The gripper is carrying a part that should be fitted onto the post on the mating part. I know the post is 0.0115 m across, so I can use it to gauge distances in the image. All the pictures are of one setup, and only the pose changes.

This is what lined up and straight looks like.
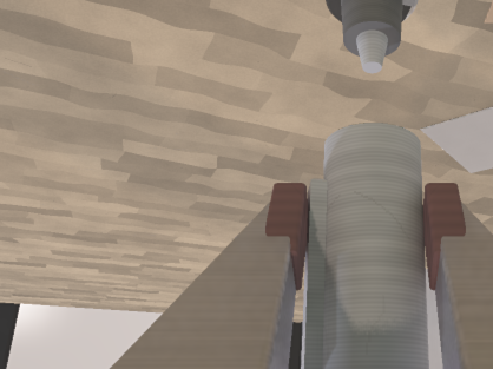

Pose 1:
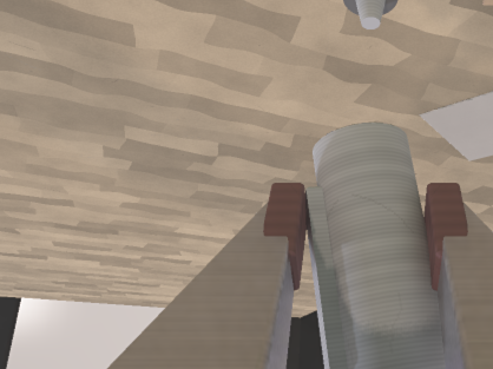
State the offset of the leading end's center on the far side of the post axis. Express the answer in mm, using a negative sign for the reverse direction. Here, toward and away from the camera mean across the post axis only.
-0.1
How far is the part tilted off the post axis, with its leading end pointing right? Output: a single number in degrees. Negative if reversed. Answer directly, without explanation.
-9
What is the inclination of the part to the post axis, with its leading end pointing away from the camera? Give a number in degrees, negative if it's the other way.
0
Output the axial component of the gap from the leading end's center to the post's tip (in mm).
24.9 mm

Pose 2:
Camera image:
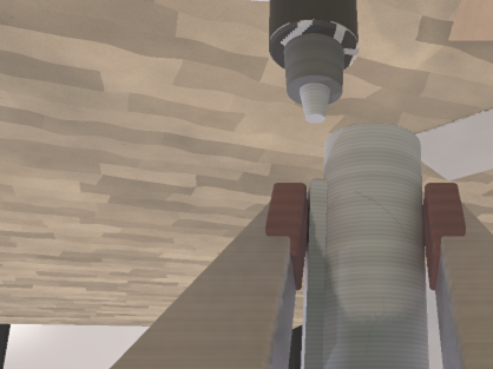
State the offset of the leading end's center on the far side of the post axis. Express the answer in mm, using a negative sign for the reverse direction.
-6.2
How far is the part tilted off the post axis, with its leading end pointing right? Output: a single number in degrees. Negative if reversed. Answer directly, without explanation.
3
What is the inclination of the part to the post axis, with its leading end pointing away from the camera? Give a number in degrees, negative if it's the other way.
0
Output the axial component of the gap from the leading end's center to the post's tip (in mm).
8.9 mm

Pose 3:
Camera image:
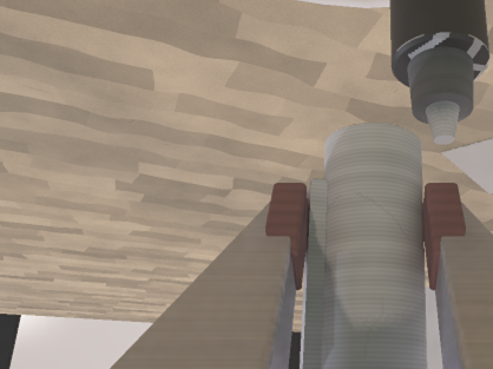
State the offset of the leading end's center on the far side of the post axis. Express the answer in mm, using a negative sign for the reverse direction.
-1.1
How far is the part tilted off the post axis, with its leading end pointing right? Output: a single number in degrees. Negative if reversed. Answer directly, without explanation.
1
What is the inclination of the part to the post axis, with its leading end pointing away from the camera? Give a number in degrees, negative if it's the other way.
-1
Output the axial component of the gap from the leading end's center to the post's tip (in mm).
1.0 mm

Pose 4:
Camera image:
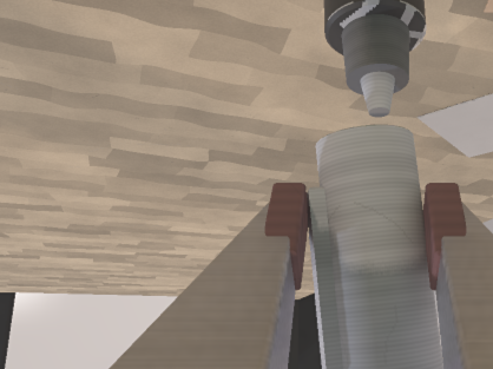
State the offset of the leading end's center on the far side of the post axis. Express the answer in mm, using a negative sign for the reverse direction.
1.8
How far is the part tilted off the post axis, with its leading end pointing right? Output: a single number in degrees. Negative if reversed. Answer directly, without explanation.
-4
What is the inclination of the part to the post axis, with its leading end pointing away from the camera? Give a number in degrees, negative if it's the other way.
-8
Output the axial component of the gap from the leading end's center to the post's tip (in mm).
3.9 mm
